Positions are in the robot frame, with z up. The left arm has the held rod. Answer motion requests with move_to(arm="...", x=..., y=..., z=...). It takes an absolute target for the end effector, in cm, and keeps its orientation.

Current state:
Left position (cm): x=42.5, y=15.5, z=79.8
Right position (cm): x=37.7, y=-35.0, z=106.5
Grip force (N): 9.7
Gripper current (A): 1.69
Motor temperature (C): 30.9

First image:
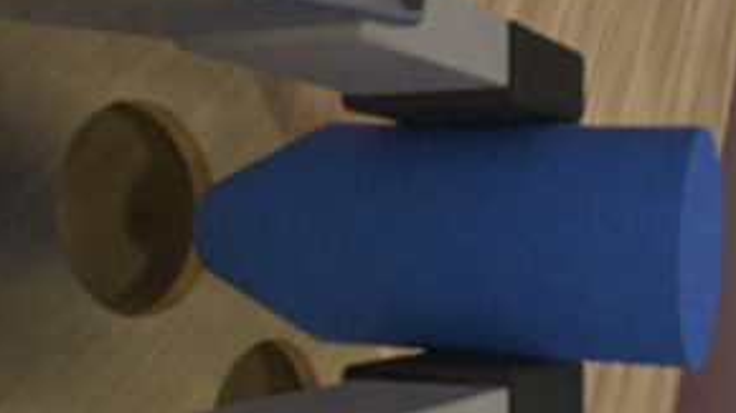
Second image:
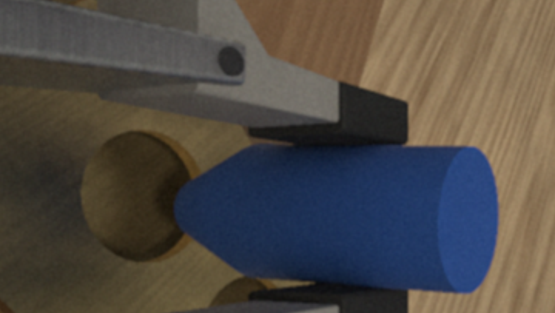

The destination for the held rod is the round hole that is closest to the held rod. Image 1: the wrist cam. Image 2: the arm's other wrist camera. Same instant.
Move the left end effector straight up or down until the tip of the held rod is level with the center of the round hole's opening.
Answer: move_to(arm="left", x=42.5, y=15.5, z=78.8)

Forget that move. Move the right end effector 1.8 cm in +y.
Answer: move_to(arm="right", x=37.7, y=-33.2, z=106.5)
